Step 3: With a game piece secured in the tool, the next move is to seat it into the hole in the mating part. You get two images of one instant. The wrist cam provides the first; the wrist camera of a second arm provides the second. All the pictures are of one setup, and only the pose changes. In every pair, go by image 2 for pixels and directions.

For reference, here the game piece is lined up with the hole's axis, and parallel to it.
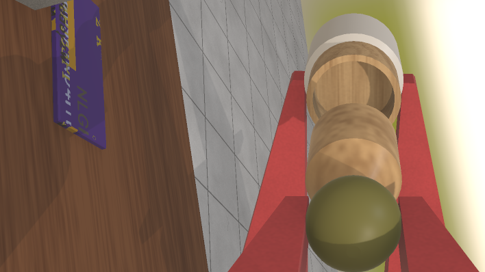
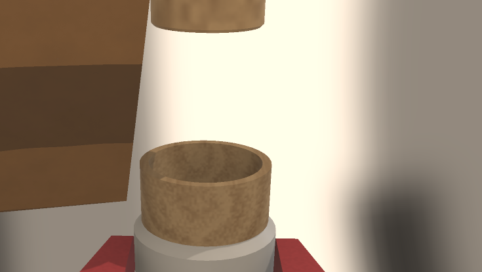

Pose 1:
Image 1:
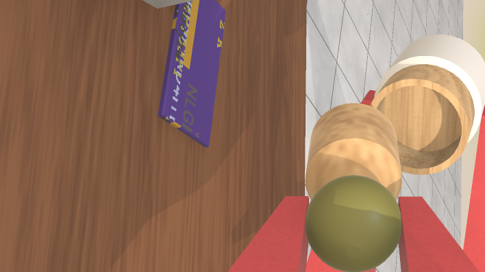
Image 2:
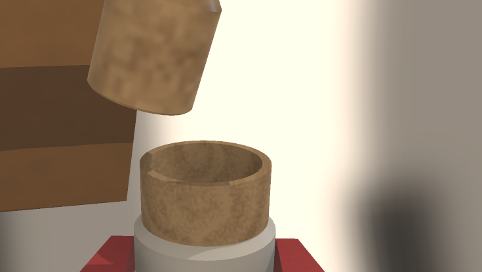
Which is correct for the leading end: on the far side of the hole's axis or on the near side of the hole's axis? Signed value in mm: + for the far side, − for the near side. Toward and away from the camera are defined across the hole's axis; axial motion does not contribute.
0.6

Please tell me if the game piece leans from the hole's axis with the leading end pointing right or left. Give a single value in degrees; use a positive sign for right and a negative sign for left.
-16
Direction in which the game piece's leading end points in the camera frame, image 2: [-0.29, 0.87, 0.39]

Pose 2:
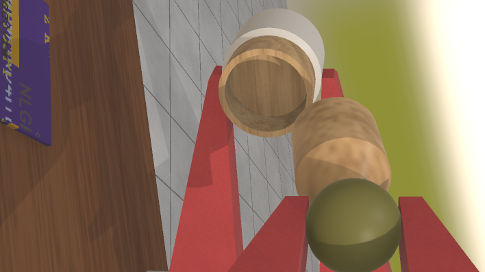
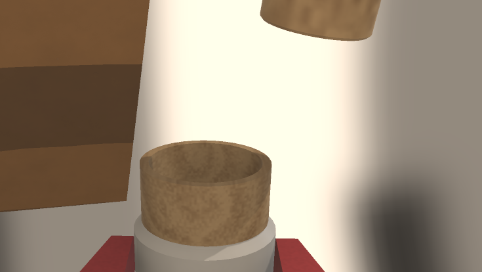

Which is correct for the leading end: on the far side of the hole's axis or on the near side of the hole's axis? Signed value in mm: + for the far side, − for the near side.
2.2

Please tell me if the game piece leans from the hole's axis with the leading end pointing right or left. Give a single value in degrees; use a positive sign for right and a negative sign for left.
-8
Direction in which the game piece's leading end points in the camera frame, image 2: [-0.14, 0.88, 0.45]

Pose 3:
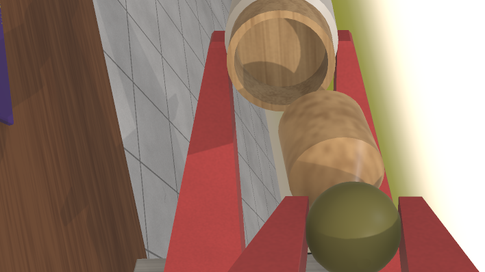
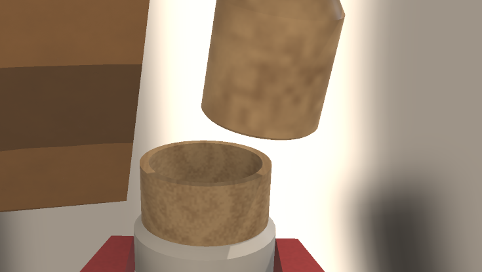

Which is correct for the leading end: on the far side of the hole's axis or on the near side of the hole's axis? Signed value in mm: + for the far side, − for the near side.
-9.7

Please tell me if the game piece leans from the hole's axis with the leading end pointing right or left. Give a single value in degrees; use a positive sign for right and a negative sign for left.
-7
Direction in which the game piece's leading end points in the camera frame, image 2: [-0.13, 0.87, 0.47]
